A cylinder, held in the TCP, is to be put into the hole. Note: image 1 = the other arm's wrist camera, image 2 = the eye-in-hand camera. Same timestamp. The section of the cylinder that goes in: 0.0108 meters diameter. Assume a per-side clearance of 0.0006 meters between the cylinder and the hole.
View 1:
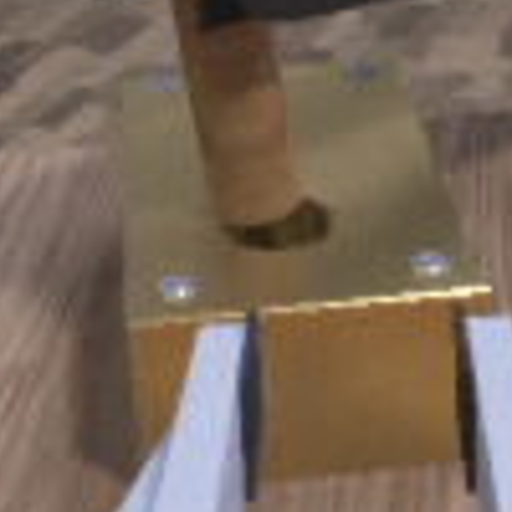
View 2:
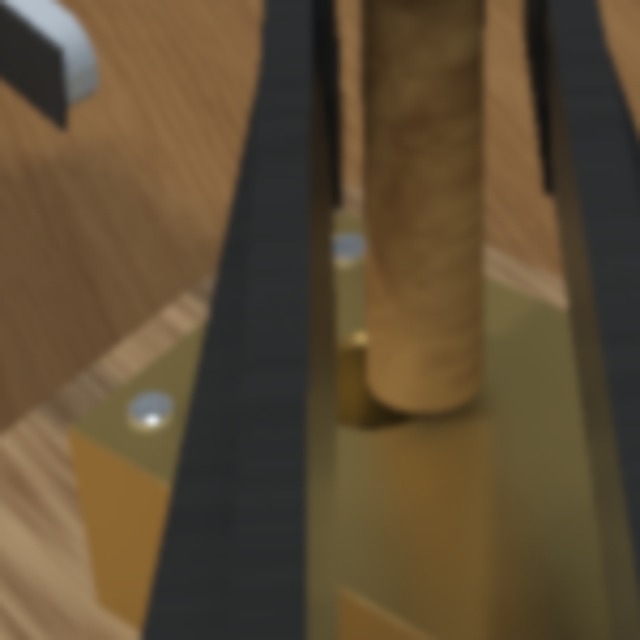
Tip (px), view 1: [257, 202]
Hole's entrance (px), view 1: [279, 222]
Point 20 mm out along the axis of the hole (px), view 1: [270, 64]
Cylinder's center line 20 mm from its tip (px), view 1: [228, 50]
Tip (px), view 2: [425, 375]
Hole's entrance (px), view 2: [376, 378]
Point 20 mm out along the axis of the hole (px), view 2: [359, 202]
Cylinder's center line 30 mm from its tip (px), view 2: [423, 84]
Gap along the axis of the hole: 0.08 cm
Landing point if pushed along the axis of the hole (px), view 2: [425, 382]
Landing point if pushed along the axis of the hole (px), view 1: [257, 207]
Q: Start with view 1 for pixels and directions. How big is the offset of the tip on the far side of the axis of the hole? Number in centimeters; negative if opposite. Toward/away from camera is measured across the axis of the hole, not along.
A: 0.39
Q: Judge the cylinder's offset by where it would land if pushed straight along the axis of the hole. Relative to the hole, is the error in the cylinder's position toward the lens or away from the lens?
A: Away from the lens
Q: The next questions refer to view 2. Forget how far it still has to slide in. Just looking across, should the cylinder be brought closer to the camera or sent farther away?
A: farther away
